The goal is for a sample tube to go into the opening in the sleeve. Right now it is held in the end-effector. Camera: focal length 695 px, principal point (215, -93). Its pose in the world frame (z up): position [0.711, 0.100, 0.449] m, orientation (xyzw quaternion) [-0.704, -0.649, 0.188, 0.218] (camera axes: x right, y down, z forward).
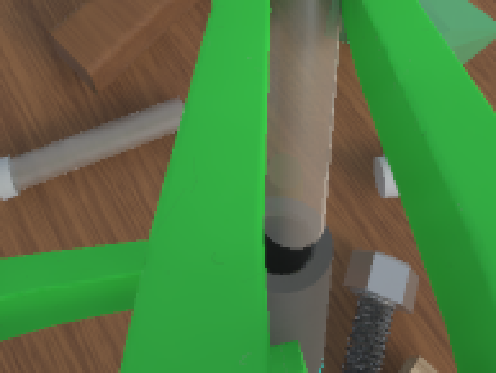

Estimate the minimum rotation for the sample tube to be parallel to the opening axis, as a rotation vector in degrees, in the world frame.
[0, 0, 0]
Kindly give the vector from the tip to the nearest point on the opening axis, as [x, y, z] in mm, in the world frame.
[1.5, -4.1, 0.8]
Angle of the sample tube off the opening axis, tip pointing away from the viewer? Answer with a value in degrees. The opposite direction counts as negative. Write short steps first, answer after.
If it were straight, the sample tube would be seen about 37° from end-on
It's seen about 37° from end-on
Its back end leans 37 - 37 = 0°
Answer: 0
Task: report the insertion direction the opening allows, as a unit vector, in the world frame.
[0.47, 0.00, -0.88]
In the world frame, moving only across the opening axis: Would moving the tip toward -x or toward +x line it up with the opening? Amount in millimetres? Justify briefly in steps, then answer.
Move to the right ≈ -3.6 mm, along [0.18, 0.98, 0.10]
Move away from the viewer ≈ -2.5 mm, along [-0.86, 0.21, -0.46]
x: -3.6 × 0.18 + -2.5 × -0.86 = 1.5 mm
Answer: +x, 1.5 mm
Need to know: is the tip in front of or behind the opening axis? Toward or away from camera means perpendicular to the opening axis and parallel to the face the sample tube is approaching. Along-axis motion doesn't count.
behind
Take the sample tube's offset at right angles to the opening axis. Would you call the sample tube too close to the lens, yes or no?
No
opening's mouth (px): (278, 241)
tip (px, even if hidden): (292, 221)
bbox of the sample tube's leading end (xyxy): [263, 197, 321, 247]
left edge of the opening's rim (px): (246, 238)
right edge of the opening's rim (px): (311, 244)
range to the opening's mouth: 22.0 cm
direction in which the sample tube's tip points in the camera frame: [0.02, 0.88, 0.48]
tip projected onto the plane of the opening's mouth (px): (291, 234)
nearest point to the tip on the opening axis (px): (279, 228)
